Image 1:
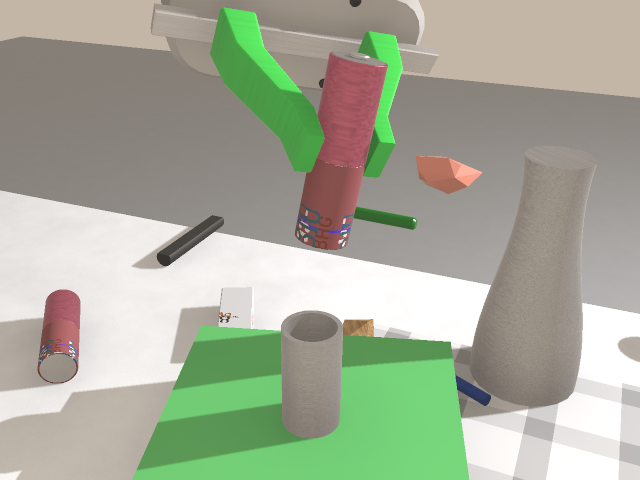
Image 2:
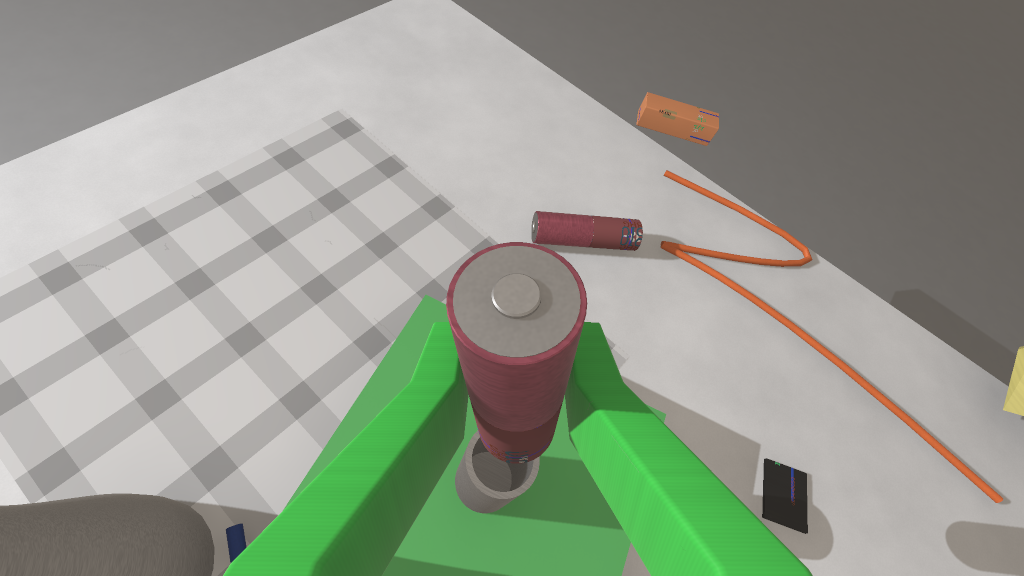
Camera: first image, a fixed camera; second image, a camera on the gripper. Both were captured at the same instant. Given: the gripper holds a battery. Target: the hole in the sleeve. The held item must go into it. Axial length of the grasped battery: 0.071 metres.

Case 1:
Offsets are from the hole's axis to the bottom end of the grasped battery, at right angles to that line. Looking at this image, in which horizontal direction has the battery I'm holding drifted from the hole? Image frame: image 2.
To the left.

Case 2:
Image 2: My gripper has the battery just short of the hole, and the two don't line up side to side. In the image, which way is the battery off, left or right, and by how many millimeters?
Left, 3 mm

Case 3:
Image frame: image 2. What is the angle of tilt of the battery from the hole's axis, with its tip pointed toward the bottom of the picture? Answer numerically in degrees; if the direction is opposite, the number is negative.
0

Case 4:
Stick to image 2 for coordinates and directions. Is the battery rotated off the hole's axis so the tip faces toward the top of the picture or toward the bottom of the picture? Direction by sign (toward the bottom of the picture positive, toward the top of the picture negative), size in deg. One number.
0

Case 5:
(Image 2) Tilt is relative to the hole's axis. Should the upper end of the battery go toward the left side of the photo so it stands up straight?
No

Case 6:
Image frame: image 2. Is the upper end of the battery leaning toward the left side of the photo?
Yes

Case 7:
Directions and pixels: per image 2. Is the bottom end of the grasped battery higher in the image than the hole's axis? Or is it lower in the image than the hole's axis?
higher

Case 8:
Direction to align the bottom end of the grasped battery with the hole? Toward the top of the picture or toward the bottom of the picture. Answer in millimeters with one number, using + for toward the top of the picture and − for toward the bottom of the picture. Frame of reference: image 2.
-1

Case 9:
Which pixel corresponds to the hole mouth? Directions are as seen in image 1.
(312, 327)

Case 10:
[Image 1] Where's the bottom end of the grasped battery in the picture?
(321, 238)

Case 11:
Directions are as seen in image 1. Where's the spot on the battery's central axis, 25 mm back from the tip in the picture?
(333, 178)

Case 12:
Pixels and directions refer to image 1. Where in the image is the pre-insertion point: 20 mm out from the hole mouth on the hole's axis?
(312, 285)

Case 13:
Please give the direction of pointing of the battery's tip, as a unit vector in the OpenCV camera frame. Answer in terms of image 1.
[-0.19, 0.90, 0.39]

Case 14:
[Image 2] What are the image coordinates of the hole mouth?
(502, 458)

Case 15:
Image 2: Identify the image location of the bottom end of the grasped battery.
(516, 423)

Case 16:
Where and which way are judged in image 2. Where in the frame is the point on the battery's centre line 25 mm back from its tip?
(516, 394)

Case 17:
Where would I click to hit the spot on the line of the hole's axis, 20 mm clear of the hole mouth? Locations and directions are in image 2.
(513, 446)

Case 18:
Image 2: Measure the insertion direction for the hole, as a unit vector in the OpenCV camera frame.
[-0.17, 0.49, 0.85]

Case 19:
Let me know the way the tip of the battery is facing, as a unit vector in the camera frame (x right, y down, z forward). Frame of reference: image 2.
[0.02, 0.51, 0.86]

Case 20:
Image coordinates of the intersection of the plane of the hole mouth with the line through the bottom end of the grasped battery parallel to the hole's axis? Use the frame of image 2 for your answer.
(494, 454)

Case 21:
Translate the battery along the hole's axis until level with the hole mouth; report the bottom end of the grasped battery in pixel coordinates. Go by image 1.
(319, 327)
